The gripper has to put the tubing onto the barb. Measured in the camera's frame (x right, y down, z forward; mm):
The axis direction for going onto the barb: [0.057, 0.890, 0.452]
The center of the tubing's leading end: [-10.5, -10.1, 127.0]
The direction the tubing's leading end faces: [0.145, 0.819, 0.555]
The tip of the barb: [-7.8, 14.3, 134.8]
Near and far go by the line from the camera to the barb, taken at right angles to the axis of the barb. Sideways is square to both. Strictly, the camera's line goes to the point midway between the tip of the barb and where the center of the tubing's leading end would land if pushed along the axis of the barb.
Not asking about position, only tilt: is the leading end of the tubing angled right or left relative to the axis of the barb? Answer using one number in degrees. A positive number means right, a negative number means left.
6
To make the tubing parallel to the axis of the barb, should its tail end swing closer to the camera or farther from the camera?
Farther
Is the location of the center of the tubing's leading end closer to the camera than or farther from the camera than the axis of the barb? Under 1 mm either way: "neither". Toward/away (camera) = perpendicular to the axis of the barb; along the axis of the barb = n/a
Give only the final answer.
Farther
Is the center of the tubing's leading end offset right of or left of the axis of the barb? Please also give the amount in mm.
Left, 1 mm
